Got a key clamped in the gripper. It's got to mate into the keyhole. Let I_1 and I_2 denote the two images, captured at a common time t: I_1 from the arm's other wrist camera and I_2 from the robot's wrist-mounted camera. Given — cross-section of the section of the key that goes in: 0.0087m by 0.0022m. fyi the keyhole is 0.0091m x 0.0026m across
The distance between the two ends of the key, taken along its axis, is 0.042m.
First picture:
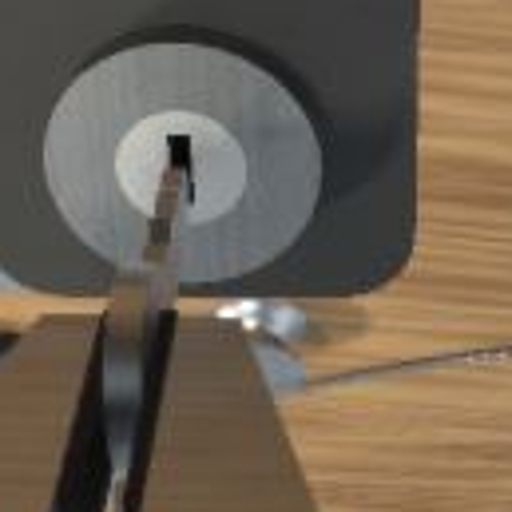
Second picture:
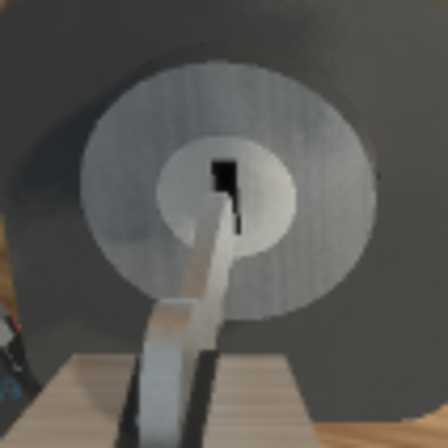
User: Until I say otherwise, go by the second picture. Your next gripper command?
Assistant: It's lined up and straight, so push it straight in.
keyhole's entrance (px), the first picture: (181,169)
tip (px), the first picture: (178,183)
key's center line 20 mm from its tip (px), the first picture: (156,291)
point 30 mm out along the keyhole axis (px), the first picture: (146,335)
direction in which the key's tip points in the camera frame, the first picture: [-0.01, -0.52, 0.86]
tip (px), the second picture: (222,213)
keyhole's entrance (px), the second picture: (226,198)
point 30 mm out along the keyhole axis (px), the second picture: (188,376)
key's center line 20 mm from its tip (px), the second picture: (197,329)
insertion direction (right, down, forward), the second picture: [0.00, -0.52, 0.86]
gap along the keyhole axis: 3.1 mm
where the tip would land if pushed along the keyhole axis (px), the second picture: (226,197)
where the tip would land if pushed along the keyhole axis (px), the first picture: (181,169)
